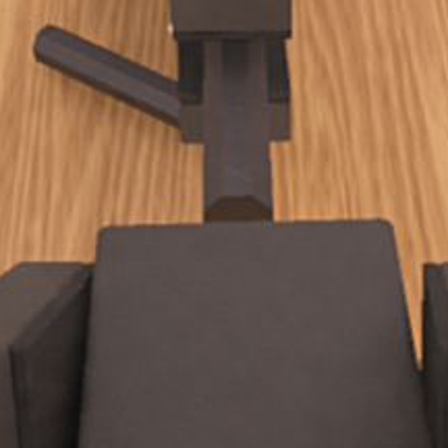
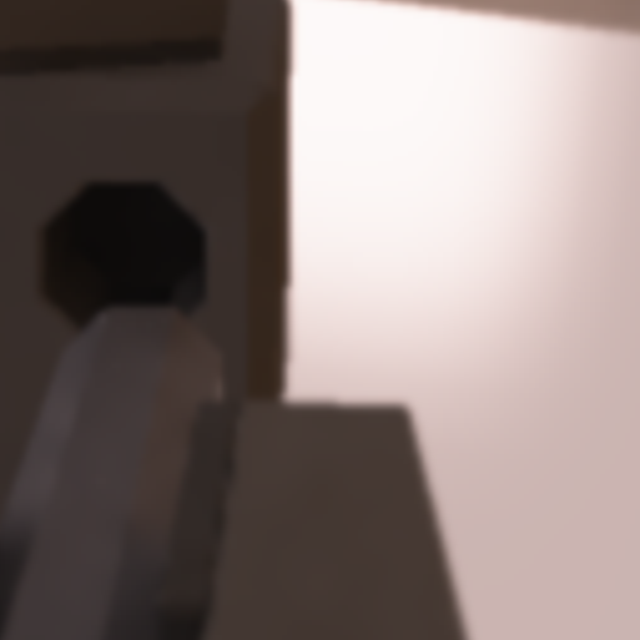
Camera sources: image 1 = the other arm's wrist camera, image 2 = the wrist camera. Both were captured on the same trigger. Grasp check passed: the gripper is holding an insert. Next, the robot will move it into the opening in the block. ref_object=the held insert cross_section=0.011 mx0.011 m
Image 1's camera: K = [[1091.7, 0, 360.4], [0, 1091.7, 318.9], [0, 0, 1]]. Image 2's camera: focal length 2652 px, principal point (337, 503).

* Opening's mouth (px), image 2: (124, 264)
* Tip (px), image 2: (142, 383)
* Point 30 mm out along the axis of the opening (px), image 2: (87, 360)
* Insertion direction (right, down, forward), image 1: [0.10, 0.73, -0.67]
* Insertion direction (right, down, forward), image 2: [0.00, -0.30, 0.96]
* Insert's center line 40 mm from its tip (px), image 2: (95, 576)
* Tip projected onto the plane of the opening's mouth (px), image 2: (162, 316)
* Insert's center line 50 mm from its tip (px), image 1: (234, 42)
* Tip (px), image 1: (238, 222)
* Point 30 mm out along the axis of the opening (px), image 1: (210, 169)
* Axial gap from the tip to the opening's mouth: 20.5 mm
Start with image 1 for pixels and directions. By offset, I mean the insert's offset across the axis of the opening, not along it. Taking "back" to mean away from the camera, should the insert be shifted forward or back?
forward
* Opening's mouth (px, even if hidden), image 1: (213, 307)
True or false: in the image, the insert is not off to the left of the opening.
True
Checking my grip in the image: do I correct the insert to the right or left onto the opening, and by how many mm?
Left, 4.0 mm
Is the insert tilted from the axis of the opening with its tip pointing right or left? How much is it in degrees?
Left, 0.8°
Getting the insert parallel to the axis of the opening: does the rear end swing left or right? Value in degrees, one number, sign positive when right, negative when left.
-0.8
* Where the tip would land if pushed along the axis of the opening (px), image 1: (242, 320)
